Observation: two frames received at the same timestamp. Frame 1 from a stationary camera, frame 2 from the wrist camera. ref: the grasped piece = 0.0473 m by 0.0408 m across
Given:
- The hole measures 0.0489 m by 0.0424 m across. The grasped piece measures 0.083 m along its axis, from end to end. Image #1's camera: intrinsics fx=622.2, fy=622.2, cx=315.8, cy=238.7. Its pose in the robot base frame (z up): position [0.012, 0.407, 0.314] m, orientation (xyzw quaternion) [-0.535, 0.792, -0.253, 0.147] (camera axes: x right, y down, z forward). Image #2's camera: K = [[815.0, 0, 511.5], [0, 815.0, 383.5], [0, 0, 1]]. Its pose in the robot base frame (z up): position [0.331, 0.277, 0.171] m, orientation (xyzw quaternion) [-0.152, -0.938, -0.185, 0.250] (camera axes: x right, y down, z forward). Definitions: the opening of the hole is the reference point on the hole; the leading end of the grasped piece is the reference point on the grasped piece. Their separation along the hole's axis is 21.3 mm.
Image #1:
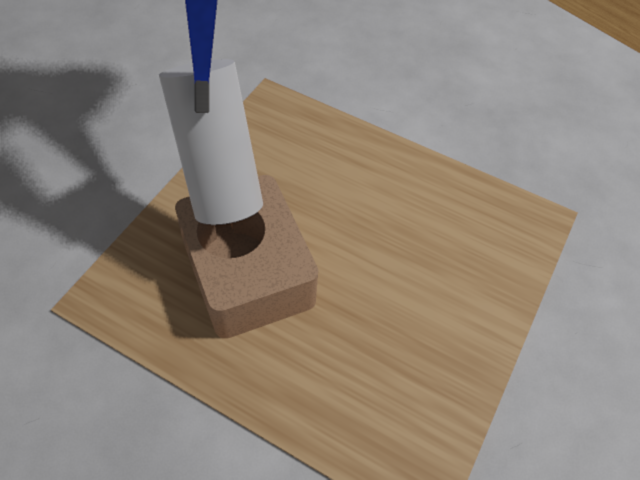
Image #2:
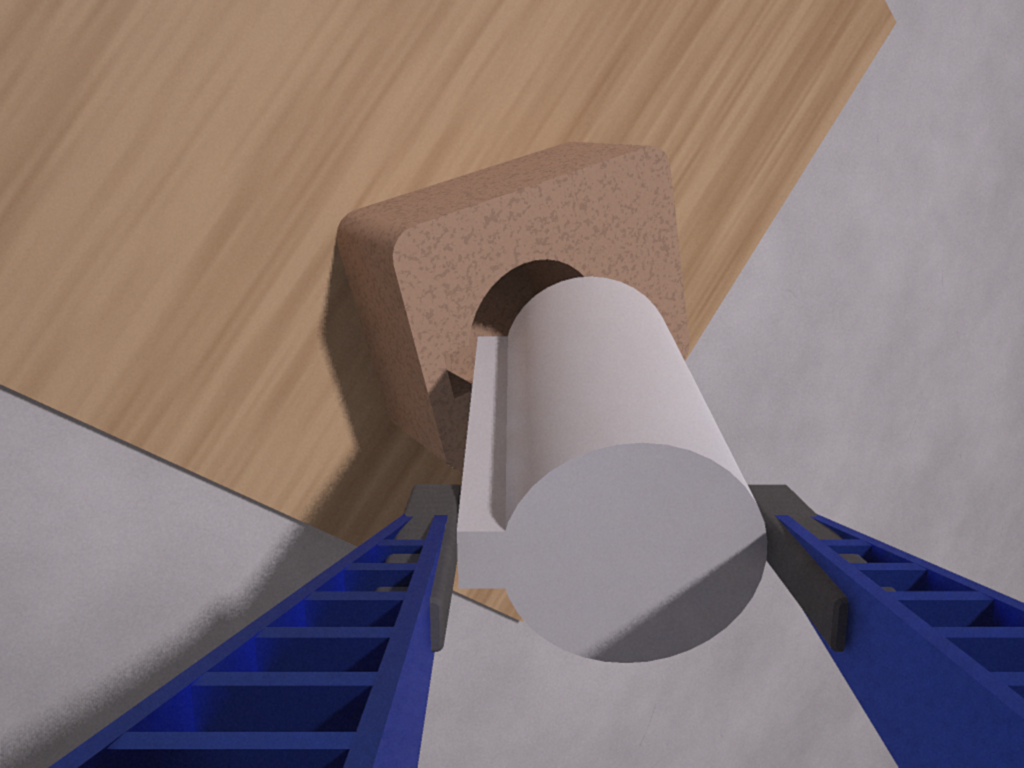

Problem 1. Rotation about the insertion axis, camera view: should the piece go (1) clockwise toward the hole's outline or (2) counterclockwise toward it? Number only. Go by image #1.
2
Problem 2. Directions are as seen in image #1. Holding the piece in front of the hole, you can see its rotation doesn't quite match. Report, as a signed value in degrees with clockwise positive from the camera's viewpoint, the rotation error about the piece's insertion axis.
+12 degrees
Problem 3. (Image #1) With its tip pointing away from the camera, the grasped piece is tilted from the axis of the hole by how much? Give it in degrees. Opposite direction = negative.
-32
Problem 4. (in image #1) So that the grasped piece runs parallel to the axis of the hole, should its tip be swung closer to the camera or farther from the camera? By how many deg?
32° farther
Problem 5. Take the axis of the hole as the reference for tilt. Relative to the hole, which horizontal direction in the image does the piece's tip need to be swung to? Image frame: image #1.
Left
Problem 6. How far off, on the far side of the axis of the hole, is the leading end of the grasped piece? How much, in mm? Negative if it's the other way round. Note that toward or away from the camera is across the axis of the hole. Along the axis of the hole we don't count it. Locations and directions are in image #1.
0
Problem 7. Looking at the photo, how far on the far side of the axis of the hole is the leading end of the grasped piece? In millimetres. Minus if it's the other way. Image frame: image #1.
0
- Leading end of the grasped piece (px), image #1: [229, 209]
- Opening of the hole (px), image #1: [231, 229]
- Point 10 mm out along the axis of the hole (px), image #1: [229, 220]
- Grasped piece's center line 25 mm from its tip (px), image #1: [219, 169]
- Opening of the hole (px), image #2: [538, 338]
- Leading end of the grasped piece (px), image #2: [587, 356]
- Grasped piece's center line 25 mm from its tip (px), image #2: [597, 400]
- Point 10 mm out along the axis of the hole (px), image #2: [559, 347]
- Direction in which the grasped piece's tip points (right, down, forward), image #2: [0.00, -0.41, 0.91]
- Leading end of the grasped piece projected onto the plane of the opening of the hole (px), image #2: [539, 337]
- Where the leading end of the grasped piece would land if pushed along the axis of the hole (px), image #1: [231, 229]
